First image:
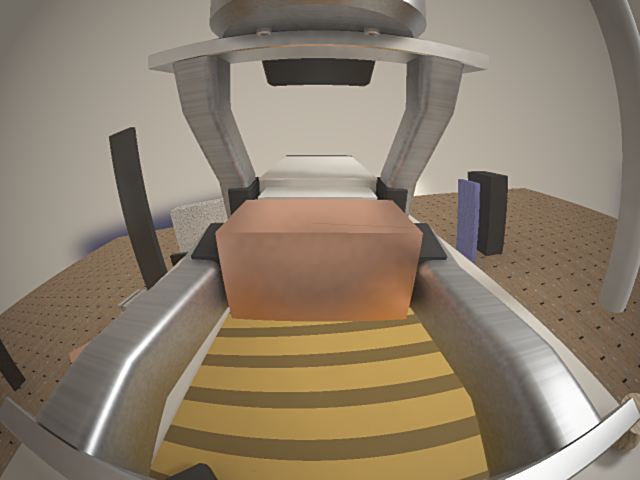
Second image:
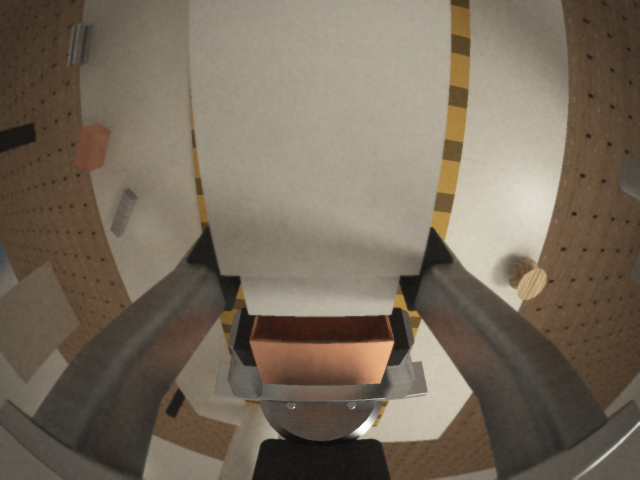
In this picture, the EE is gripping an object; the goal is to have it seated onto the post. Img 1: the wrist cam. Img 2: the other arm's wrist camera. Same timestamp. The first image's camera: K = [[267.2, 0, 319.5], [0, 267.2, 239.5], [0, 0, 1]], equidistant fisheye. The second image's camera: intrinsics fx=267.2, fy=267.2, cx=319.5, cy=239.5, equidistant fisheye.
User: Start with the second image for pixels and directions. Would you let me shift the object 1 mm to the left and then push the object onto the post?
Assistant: Yes. It's already straight, so go ahead.

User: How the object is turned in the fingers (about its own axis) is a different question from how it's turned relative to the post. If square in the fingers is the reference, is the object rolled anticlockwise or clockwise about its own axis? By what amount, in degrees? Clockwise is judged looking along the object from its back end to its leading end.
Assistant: 0°
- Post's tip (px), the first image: (317, 224)
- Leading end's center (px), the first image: (319, 235)
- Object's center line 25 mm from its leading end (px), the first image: (319, 275)
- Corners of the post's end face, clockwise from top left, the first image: (258, 197), (377, 197), (373, 250), (262, 249)
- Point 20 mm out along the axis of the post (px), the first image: (317, 248)
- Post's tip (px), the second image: (320, 293)
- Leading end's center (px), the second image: (321, 315)
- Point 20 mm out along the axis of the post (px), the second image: (320, 333)
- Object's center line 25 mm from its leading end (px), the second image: (321, 357)
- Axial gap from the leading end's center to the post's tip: 10 mm
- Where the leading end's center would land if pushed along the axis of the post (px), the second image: (322, 293)
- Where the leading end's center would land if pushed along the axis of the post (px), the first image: (319, 224)

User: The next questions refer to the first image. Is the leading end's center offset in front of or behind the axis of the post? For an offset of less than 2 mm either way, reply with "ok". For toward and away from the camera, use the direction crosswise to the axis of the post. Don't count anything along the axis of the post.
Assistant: ok
